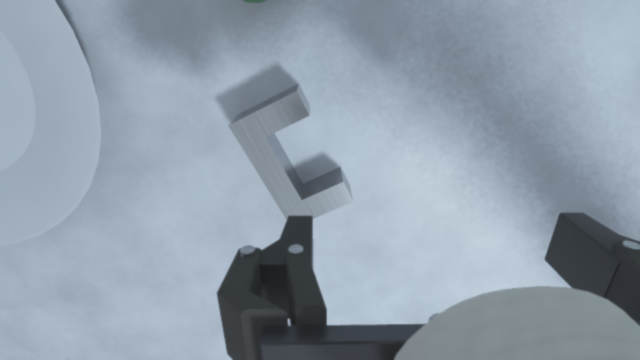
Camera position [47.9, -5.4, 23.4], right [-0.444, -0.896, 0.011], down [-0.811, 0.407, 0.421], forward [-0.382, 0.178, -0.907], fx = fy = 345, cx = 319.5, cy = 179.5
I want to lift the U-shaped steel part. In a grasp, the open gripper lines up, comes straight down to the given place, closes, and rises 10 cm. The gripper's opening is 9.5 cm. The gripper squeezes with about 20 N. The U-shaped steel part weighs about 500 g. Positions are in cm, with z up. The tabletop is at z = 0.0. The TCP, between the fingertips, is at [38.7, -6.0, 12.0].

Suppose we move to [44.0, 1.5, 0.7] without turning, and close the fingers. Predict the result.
It's held firmly, and lifts cleanly.

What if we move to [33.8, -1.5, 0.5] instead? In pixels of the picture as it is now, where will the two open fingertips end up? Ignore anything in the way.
[291, 223] and [413, 222]

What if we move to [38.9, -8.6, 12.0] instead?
[371, 212] and [618, 209]

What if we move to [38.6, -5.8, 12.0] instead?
[310, 245] and [546, 242]

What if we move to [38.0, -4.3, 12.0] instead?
[285, 268] and [513, 265]
